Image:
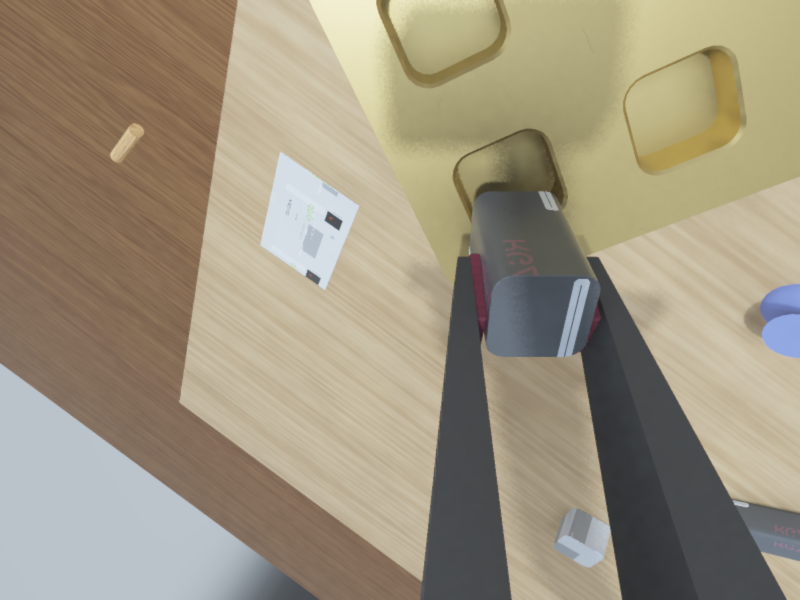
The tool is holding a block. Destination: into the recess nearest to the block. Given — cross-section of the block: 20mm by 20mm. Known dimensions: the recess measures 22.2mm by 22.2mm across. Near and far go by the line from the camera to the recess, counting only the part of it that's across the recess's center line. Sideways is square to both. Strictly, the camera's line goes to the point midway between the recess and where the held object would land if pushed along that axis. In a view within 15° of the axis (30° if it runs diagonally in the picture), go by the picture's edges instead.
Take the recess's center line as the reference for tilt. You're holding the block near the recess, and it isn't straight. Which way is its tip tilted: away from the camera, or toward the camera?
toward

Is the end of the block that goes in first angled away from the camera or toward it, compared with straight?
toward

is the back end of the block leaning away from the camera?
yes

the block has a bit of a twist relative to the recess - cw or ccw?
cw

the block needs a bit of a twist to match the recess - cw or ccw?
ccw

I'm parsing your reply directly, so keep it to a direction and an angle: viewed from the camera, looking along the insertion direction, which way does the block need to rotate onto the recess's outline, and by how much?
counterclockwise 26°

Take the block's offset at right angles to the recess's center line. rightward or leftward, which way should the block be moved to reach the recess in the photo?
rightward

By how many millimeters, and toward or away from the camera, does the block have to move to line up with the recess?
8.8 mm toward the camera.

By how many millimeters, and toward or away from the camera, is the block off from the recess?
8.8 mm away from the camera.
